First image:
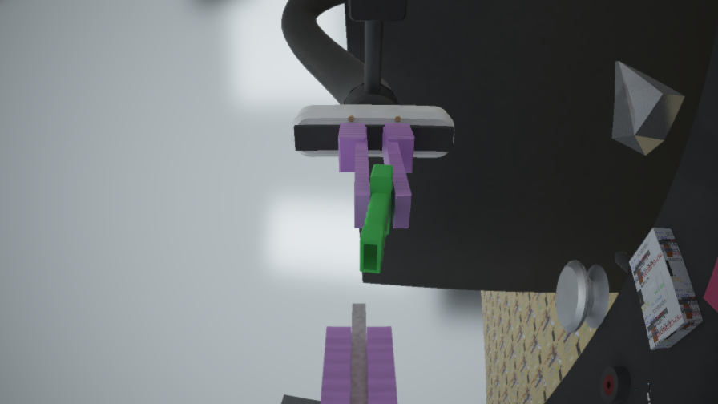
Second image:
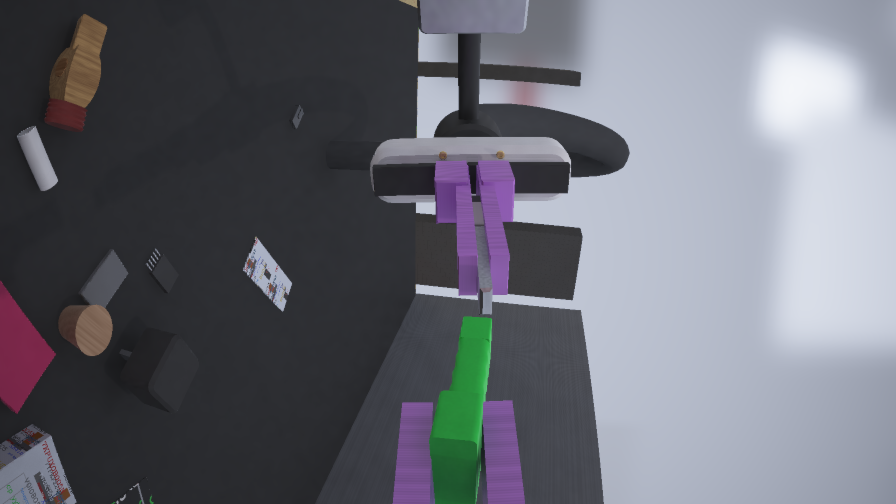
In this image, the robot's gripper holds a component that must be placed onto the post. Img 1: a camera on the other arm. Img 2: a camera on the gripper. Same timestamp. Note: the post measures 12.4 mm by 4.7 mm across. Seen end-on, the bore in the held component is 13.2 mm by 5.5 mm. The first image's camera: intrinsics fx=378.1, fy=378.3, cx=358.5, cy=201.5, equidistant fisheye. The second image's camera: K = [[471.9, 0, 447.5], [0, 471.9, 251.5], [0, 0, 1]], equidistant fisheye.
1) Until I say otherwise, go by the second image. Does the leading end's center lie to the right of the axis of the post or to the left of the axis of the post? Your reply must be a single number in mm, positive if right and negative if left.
-4.0

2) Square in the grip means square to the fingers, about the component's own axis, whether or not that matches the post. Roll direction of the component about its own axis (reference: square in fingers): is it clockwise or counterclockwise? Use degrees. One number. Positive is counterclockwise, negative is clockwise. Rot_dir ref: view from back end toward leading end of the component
0

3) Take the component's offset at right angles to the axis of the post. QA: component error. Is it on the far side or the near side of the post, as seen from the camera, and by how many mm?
Near side, 6.0 mm

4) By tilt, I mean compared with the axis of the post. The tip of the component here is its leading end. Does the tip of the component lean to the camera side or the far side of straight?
It leans to the far side, by 2°.
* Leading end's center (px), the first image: x=370, y=257
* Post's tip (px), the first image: x=359, y=313
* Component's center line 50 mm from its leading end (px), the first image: x=381, y=197
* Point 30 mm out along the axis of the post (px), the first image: x=359, y=261
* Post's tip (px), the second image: x=486, y=303
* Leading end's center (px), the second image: x=477, y=337
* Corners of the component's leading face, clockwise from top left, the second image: x=463, y=315, x=492, y=317, x=490, y=357, x=463, y=355
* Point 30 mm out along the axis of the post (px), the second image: x=491, y=358
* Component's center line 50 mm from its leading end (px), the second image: x=456, y=466
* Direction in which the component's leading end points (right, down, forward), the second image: [0.15, -0.49, 0.86]
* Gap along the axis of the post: 25.8 mm
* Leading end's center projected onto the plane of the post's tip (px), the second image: x=473, y=291
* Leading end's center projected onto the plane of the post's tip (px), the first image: x=372, y=302

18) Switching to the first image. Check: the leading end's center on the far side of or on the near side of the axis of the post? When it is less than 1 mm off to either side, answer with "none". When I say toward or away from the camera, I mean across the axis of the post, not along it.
Near side

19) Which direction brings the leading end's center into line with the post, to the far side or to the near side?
Far side
